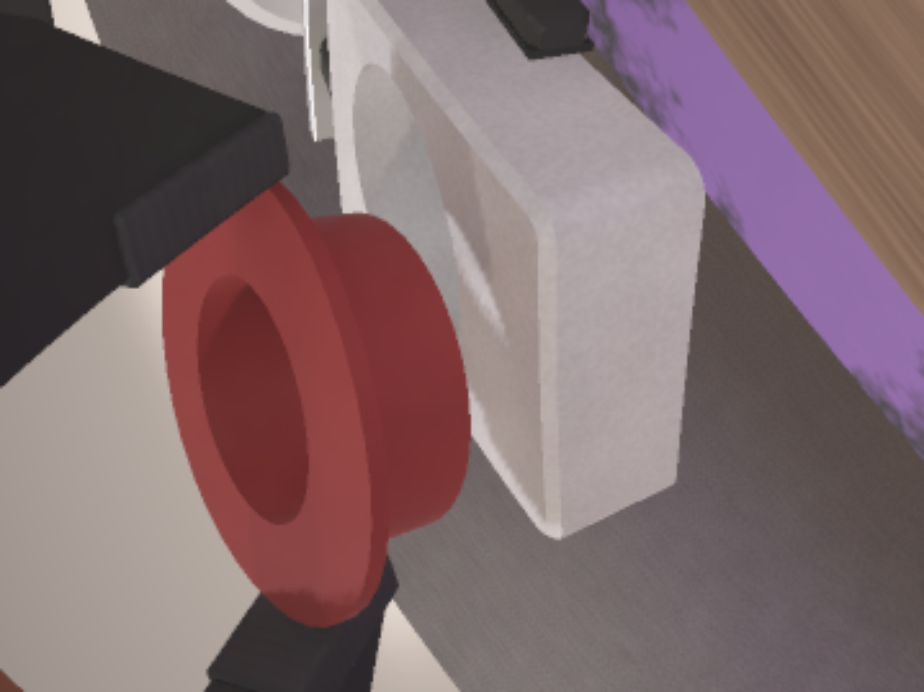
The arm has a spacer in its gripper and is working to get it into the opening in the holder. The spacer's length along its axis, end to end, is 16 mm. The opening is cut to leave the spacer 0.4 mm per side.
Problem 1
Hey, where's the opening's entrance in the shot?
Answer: (400, 209)
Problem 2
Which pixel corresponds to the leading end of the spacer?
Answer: (375, 372)
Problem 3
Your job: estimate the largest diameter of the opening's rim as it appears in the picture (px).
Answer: 295
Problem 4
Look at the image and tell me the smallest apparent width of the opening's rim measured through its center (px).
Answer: 76
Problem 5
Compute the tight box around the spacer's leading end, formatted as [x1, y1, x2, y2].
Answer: [300, 213, 470, 525]
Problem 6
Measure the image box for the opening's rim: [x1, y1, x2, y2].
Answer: [352, 63, 460, 350]
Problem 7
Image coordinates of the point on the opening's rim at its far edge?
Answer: (370, 226)
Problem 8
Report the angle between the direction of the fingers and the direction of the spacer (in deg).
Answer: 31
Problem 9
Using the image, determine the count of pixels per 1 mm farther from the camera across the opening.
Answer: 2.2
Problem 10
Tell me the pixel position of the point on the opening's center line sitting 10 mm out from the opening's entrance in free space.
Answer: (324, 231)
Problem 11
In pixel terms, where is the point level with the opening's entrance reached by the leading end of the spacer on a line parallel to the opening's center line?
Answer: (464, 339)
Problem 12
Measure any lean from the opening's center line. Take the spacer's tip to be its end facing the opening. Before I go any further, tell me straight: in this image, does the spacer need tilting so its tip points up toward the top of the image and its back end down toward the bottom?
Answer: Yes
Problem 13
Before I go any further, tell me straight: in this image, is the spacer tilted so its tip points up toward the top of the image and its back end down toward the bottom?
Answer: No
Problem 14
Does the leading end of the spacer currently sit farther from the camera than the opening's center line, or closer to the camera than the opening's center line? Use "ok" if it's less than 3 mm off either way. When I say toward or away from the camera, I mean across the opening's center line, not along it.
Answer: closer
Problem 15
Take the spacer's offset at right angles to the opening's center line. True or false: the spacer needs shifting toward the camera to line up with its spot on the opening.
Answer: False
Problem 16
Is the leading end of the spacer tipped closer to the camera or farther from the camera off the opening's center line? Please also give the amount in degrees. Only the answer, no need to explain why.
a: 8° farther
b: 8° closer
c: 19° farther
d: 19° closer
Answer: c
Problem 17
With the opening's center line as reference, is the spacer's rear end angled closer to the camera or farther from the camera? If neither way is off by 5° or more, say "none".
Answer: closer
